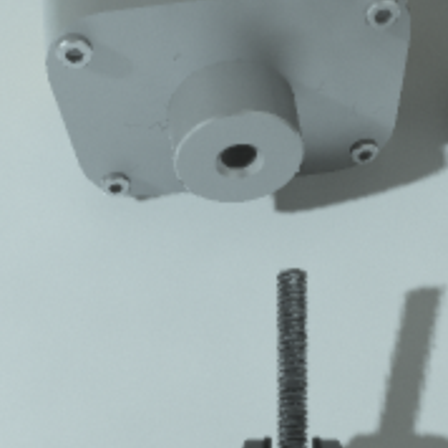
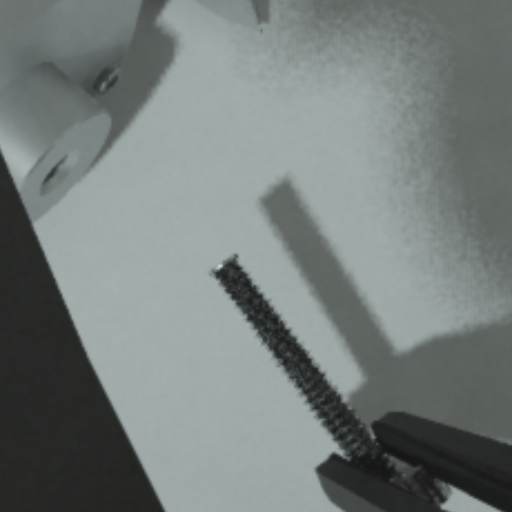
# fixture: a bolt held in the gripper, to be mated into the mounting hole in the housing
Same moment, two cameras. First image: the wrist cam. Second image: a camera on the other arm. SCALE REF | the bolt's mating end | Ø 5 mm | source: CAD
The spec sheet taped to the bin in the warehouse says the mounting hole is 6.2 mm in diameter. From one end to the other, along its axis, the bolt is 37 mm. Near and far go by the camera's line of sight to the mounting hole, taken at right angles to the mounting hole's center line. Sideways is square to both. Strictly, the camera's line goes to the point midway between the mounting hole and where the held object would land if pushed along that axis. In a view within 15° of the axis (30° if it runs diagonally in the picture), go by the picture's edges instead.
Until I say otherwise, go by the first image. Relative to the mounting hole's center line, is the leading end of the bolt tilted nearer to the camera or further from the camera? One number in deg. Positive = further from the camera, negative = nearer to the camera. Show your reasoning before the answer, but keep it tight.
If it were straight, the bolt would be seen about 58° from end-on
It's seen about 70° from end-on
Its rear end leans 70 - 58 = 12° further from the camera, so its leading end points nearer to the camera
So: -12
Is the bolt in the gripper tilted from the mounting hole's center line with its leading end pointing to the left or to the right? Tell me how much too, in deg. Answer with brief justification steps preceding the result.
Leading end at (292, 273)
20 mm back along its center line: (292, 398)
If it were straight, that would be at (312, 388)
The difference has a component of 21.6 px to the left
At about 6.61 px/mm, that's 21.6 / 6.61 = 3.3 mm
Its rear end leans asin(3.3 / 20) = 9° that way, so its leading end points to the right
So: 9° right
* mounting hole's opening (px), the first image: (239, 161)
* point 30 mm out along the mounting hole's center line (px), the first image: (264, 316)
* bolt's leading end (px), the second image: (221, 262)
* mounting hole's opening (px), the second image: (59, 172)
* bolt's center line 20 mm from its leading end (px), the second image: (321, 396)
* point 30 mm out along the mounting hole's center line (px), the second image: (231, 325)
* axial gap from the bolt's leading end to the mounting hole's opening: 23.9 mm
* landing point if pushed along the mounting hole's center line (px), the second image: (85, 145)
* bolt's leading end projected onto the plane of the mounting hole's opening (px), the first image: (270, 151)
